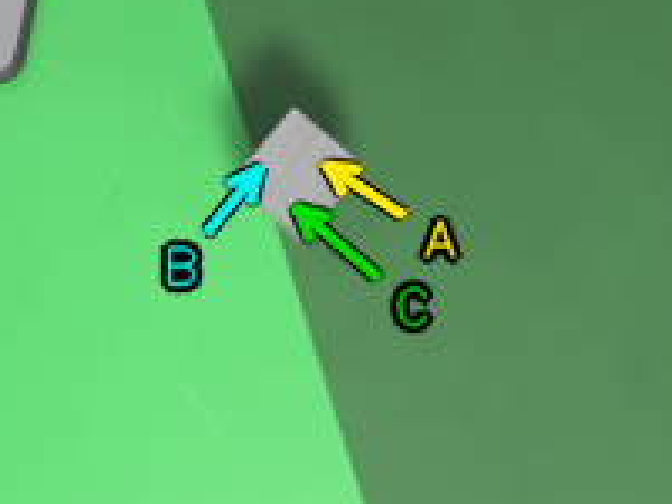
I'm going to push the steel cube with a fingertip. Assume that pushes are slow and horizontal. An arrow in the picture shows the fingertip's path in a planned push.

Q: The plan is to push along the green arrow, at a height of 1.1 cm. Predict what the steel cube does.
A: It slides, and turns clockwise by about 50° (seen from above).
